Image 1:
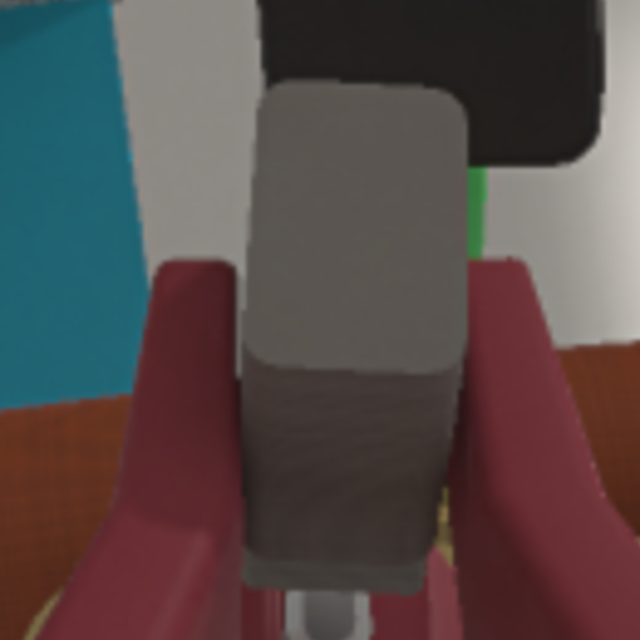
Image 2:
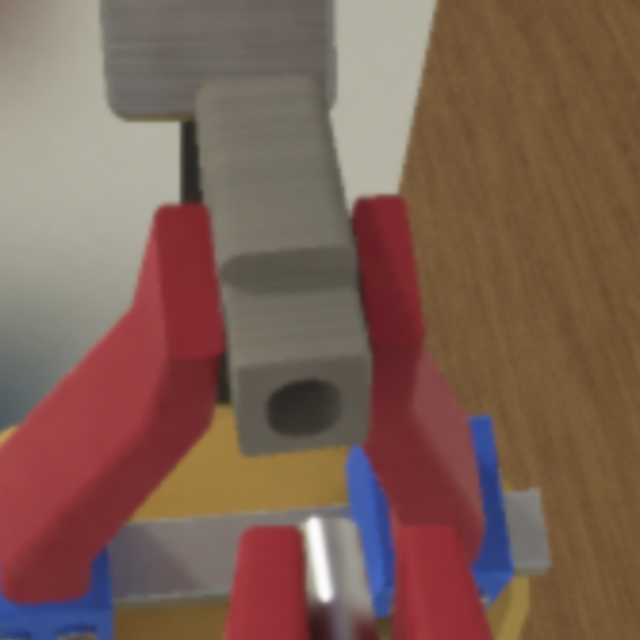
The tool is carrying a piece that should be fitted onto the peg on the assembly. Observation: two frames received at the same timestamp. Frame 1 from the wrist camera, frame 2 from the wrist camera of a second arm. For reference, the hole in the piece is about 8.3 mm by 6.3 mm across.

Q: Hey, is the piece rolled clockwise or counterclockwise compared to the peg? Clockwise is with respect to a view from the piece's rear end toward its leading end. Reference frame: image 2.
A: Clockwise

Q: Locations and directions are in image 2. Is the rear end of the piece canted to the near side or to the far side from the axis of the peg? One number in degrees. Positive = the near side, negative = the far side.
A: 0.0
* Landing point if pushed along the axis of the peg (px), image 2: [322, 521]
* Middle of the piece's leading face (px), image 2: [304, 409]
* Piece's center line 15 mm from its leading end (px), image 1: [346, 370]

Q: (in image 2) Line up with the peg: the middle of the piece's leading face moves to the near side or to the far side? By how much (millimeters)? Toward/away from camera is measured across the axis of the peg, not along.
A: 1.6 mm to the far side
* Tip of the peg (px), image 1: [328, 608]
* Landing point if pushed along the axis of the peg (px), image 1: [329, 587]
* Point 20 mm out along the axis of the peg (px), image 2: [290, 339]
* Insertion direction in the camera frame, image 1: [-0.09, 0.60, 0.79]
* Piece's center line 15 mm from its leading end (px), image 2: [281, 272]
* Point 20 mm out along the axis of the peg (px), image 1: [341, 450]

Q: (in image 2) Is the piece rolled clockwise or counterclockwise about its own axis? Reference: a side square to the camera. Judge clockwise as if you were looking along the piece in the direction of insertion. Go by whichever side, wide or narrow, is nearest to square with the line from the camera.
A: Counterclockwise
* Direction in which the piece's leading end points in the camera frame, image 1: [-0.09, 0.60, 0.79]
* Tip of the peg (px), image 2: [322, 531]
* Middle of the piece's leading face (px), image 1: [335, 501]
